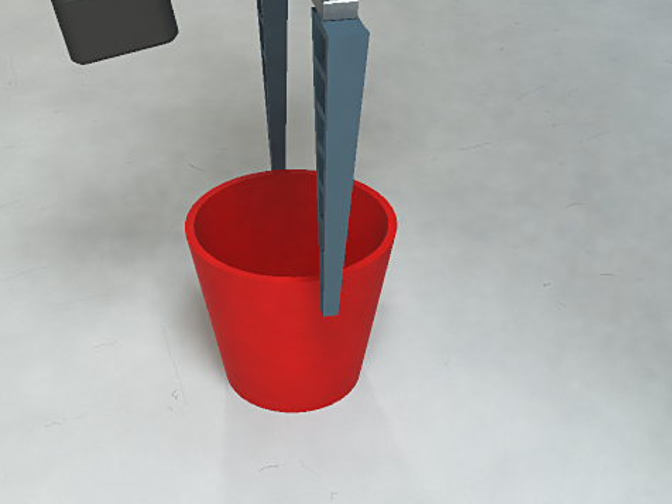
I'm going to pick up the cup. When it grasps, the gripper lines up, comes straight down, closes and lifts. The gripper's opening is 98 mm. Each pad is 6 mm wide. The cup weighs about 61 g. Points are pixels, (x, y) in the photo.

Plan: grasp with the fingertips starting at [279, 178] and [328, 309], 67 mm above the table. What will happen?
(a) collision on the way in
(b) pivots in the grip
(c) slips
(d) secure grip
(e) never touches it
d
